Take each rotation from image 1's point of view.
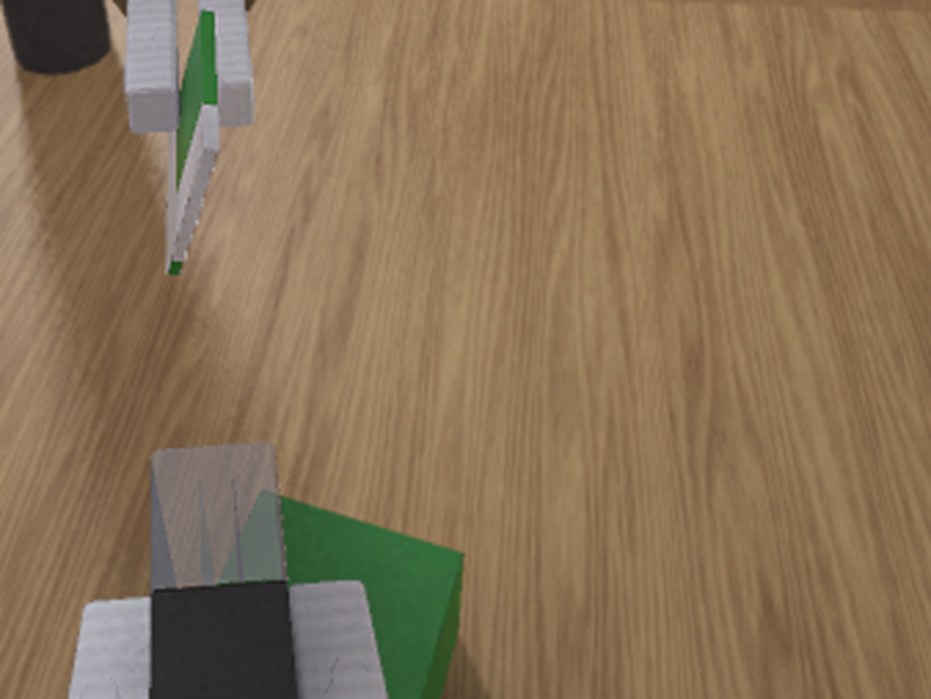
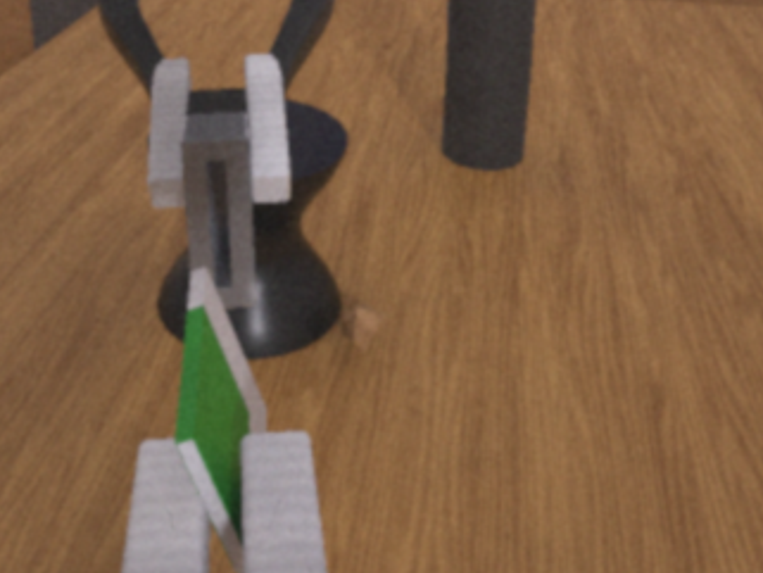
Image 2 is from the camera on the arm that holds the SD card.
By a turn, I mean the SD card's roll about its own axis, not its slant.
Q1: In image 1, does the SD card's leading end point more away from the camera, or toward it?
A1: toward

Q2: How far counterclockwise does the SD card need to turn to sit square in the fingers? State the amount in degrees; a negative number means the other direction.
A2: +17

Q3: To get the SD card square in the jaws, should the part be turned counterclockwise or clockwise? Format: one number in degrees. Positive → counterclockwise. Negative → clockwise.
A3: +17

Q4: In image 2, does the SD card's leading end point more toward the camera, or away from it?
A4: away
